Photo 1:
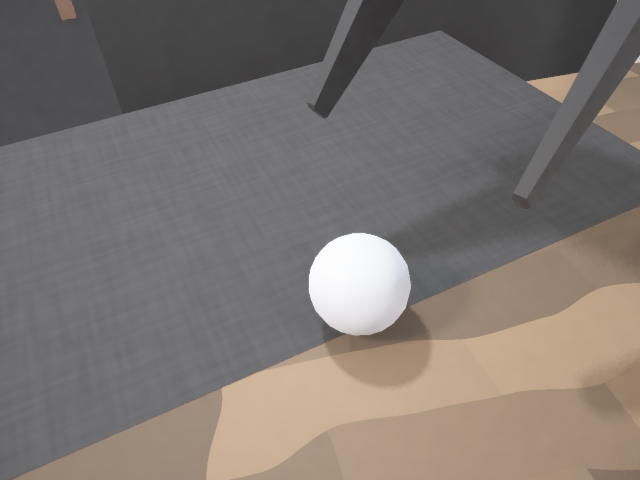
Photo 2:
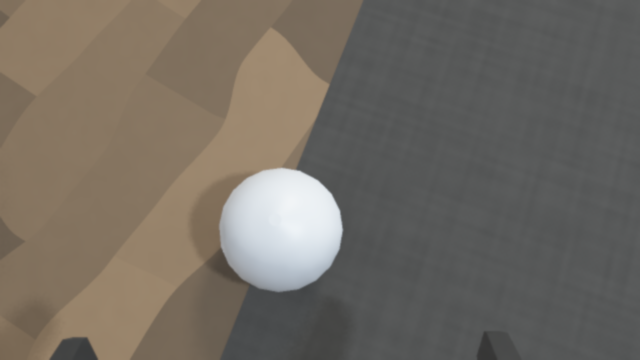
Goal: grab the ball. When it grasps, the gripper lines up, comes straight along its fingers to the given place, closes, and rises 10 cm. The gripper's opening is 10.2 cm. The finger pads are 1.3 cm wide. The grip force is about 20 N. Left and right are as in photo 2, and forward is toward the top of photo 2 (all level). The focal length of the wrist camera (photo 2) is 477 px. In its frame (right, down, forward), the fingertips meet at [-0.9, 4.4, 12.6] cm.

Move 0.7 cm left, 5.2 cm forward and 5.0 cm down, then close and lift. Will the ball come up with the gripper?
Yes.

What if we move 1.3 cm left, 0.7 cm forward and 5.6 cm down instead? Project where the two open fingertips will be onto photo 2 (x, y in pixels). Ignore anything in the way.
[129, 315] and [397, 311]

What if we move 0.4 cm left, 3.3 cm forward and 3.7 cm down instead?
[142, 240] and [429, 235]
